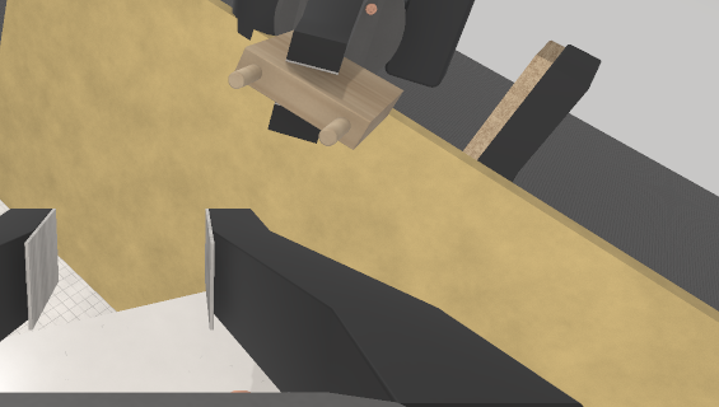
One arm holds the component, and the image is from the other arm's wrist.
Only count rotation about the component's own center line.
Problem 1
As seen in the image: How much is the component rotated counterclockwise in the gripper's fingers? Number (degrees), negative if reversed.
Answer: -12
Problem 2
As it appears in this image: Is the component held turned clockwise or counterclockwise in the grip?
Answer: clockwise
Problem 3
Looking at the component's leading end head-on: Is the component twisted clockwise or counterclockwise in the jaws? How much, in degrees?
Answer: clockwise, 12 degrees
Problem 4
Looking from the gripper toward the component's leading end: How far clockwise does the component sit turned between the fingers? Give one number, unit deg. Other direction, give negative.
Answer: -12
